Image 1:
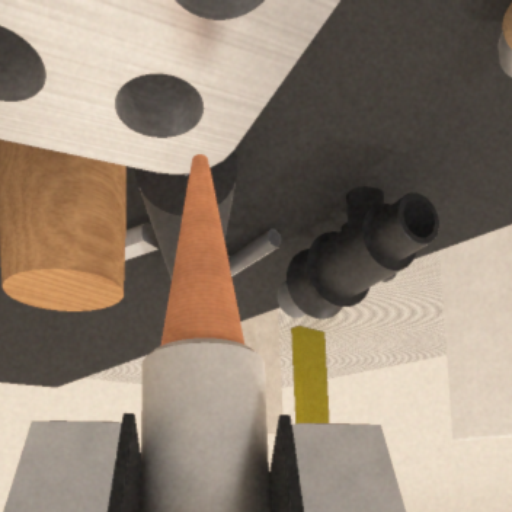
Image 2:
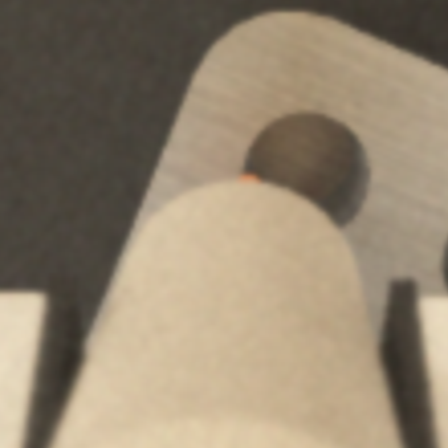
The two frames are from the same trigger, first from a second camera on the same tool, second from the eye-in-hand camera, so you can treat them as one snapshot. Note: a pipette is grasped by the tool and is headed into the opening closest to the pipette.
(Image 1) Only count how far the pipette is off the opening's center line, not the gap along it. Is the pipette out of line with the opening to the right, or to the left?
right
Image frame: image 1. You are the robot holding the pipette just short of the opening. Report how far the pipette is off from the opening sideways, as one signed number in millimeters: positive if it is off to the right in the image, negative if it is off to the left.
+5.6 mm
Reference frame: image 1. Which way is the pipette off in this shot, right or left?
It's off to the right.
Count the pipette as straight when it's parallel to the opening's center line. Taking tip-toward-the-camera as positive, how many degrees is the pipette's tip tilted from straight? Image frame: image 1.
-7 degrees
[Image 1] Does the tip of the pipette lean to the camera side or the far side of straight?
It leans to the far side, by 7°.
